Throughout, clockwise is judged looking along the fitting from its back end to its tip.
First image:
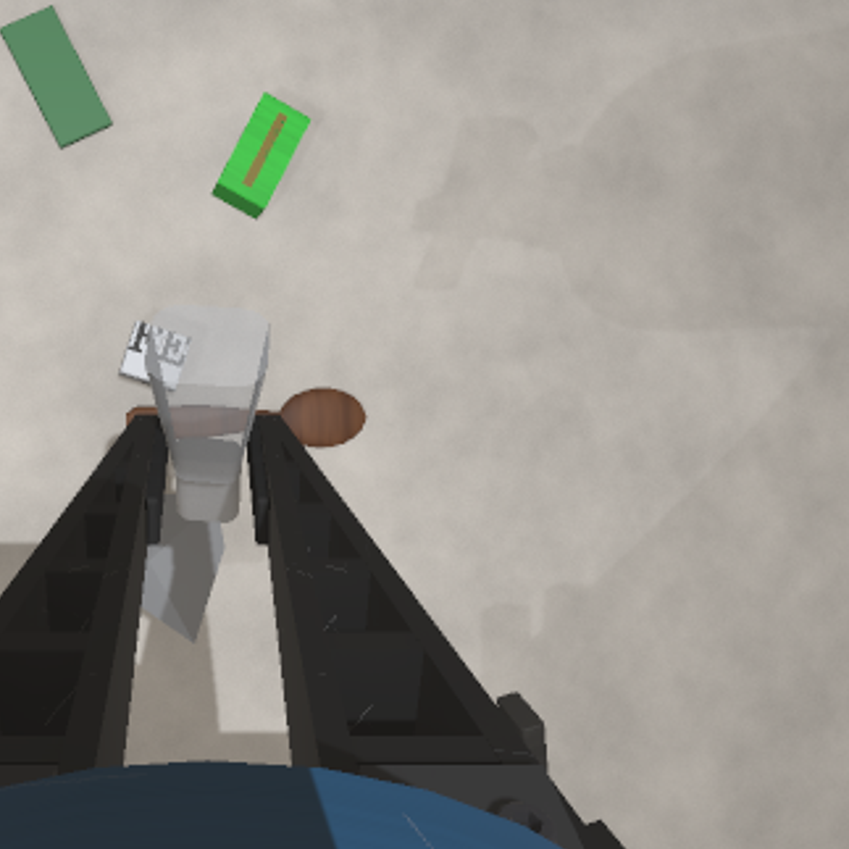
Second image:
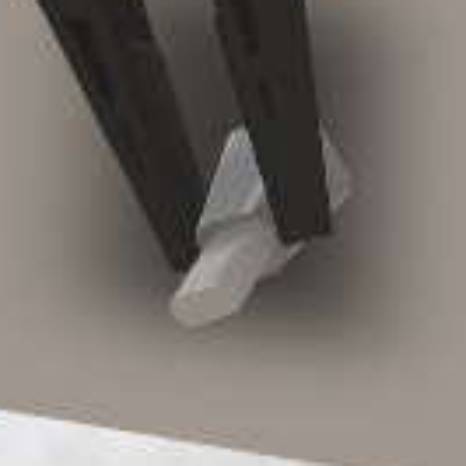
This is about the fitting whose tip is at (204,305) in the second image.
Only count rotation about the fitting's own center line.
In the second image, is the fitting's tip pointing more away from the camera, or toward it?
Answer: Toward
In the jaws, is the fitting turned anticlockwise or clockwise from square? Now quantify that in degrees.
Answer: 5° clockwise
